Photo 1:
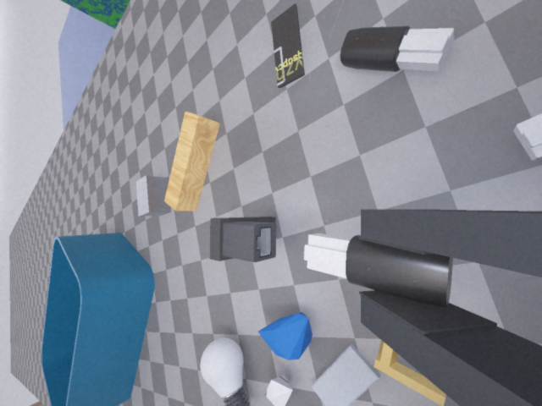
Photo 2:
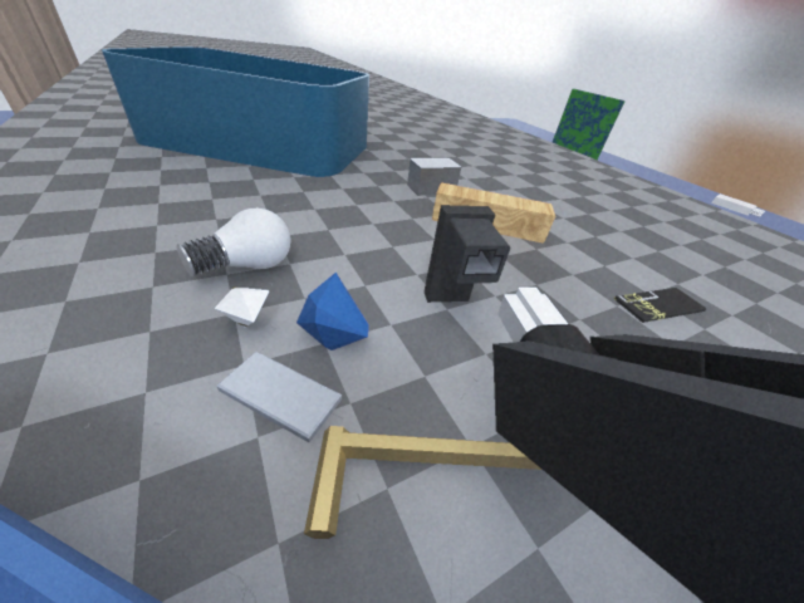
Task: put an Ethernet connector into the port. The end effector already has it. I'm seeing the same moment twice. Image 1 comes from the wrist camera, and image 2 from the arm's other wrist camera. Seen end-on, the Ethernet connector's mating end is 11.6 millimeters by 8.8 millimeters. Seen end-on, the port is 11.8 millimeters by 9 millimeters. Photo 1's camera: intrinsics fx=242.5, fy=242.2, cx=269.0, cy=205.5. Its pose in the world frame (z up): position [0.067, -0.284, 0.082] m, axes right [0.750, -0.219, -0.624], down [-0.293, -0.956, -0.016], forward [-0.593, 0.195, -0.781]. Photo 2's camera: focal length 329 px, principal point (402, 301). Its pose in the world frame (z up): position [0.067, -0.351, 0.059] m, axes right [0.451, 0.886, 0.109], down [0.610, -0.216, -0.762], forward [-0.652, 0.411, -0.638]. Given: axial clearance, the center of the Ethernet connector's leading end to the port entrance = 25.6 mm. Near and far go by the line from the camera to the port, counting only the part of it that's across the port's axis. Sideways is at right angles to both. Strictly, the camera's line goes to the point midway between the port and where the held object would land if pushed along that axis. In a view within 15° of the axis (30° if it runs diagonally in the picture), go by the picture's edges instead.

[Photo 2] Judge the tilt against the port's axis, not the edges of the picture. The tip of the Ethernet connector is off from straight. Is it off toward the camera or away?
away
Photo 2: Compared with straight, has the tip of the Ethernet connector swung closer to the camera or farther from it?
farther
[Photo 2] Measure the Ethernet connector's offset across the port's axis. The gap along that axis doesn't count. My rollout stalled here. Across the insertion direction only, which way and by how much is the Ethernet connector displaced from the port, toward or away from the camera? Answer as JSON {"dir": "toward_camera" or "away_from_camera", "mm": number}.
{"dir": "toward_camera", "mm": 3.6}
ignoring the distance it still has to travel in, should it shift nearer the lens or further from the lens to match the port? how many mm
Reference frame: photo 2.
further from the lens, 3.6 mm
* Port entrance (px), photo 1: (265, 241)
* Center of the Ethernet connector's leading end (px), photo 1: (312, 250)
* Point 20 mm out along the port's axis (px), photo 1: (305, 246)
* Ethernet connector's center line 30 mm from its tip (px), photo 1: (407, 269)
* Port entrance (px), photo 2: (483, 265)
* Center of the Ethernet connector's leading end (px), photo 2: (520, 303)
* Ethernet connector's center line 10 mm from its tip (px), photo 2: (536, 328)
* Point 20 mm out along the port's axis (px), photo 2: (507, 303)
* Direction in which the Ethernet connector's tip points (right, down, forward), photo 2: [-0.12, -0.61, 0.78]
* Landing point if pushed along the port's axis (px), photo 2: (486, 253)
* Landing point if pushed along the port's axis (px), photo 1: (258, 243)
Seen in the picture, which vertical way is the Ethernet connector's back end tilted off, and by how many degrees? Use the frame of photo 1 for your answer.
Down, 4°
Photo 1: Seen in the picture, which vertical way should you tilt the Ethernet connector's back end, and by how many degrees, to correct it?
Up, 4°
